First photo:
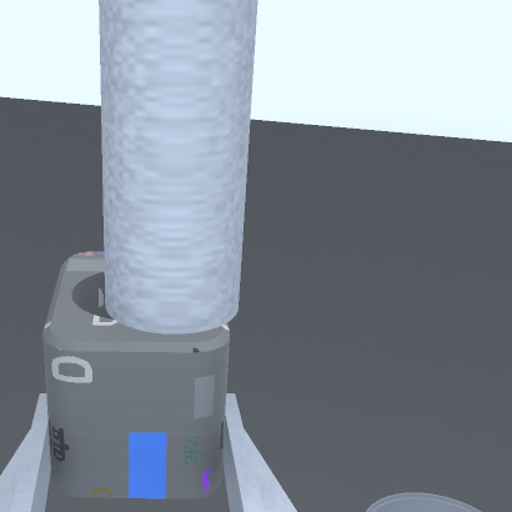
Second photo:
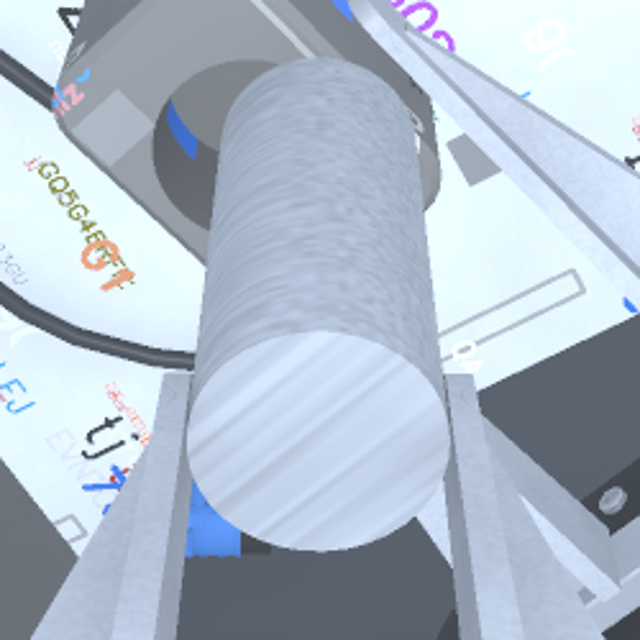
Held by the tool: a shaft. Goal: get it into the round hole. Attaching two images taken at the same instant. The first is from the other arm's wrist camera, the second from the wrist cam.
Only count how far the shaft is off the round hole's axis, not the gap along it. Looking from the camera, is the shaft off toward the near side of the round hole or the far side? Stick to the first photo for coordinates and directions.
Near side

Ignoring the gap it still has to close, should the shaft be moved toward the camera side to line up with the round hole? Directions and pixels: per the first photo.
No
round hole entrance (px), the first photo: [136, 292]
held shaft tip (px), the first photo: [171, 304]
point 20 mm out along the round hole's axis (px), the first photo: [136, 185]
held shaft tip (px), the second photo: [318, 149]
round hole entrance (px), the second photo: [250, 152]
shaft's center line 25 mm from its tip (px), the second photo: [318, 245]
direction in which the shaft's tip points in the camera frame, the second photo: [-0.02, -0.52, 0.86]
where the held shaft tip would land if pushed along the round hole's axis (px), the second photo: [318, 149]
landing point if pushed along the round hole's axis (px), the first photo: [171, 305]

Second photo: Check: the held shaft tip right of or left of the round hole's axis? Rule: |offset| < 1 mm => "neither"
right
